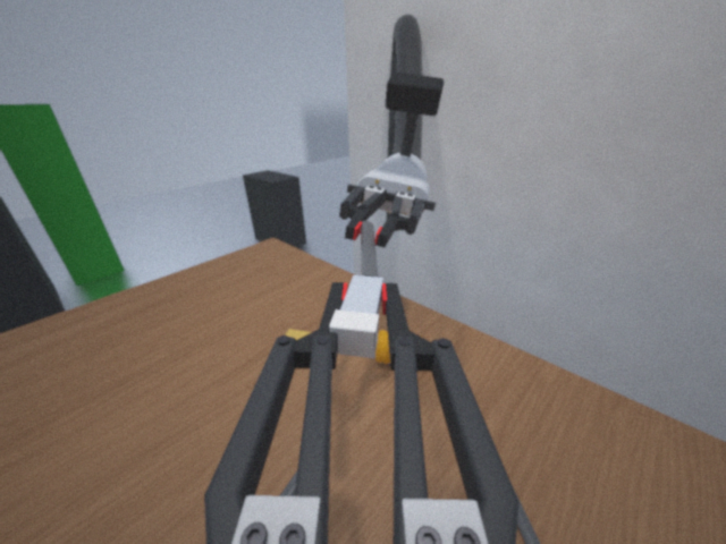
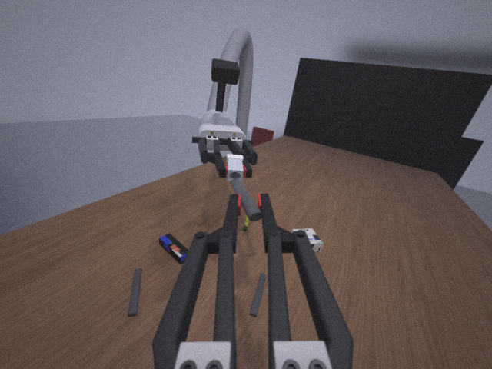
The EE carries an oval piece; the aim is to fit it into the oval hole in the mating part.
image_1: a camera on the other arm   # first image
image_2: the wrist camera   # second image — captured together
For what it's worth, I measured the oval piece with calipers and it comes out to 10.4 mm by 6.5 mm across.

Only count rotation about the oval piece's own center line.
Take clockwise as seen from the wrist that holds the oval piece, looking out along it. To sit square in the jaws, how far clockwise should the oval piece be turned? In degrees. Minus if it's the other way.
10.8
